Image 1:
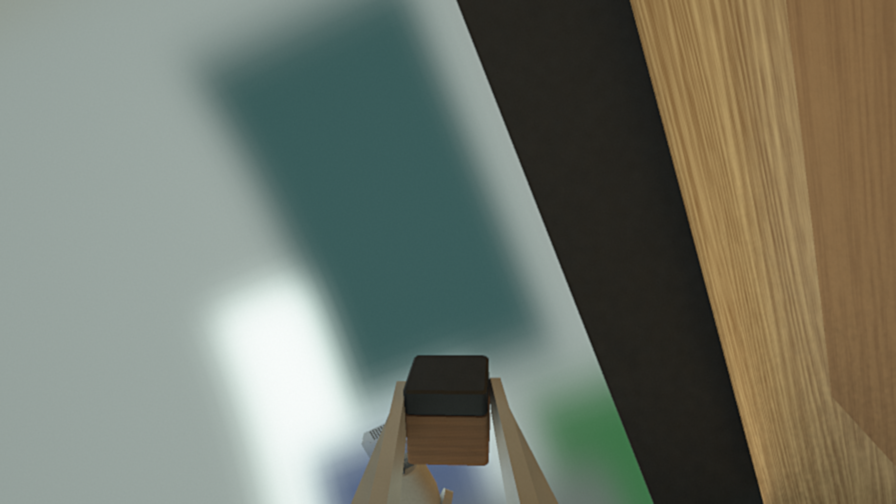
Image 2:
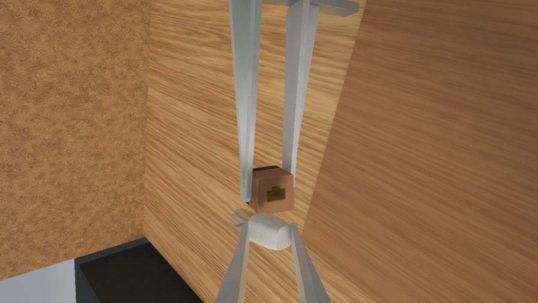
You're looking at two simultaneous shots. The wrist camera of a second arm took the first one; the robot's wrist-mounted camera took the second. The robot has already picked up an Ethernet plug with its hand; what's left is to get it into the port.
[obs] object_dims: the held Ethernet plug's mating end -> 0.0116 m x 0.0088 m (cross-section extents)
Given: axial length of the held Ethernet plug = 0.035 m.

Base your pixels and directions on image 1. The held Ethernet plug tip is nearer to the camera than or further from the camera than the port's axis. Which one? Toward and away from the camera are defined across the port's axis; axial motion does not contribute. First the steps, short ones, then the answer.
Image 1: tip at (377, 431), port at (451, 442)
Image 2: tip at (237, 218), port at (276, 195)
Let g be the gap along the axis, d the offset away from image 1's camera, and s the offset to the right in image 1
s ≈ -22.9 mm
In image 1 it looks -4.6 mm out along the axis: 0.82 g - 0.57 d - 0.04 s = -4.6
In image 2 it looks 23.2 mm across the axis (down is positive): 0.86 d - 0.51 s = 23.2
Solving: g = 2.6 mm, d = 13.4 mm
=> further
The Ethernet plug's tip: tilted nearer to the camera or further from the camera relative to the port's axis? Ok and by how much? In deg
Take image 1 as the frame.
further, 4°
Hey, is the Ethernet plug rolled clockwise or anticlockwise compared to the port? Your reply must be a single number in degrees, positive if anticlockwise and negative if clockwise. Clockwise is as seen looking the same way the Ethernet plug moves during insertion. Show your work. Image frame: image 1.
Across its tip, its midline runs from (362, 438) to (393, 423)
Matched to the port, that would run from (362, 436) to (393, 425)
So it's rolled about 8° clockwise
=> -8
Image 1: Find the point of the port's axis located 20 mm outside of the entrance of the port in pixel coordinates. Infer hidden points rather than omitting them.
(453, 496)
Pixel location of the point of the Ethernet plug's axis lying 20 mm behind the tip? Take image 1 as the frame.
(405, 478)
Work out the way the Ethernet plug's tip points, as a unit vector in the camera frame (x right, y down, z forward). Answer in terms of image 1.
[-0.44, -0.87, -0.22]
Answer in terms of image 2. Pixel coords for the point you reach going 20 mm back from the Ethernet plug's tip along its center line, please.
(263, 228)
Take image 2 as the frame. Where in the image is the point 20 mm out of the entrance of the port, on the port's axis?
(291, 206)
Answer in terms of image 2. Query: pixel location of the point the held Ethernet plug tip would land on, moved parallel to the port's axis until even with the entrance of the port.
(236, 216)
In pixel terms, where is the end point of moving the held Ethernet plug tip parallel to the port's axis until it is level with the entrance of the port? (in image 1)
(377, 424)
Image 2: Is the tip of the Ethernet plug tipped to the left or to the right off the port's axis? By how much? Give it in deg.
left, 24°
